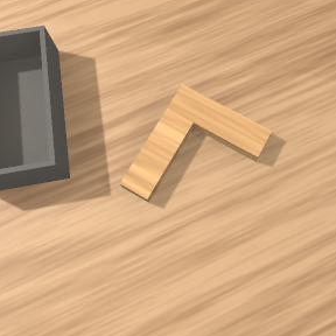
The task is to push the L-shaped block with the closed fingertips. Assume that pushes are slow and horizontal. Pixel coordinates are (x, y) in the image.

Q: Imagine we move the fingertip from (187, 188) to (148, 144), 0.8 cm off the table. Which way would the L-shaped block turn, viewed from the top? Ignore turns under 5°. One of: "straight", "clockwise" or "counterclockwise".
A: clockwise
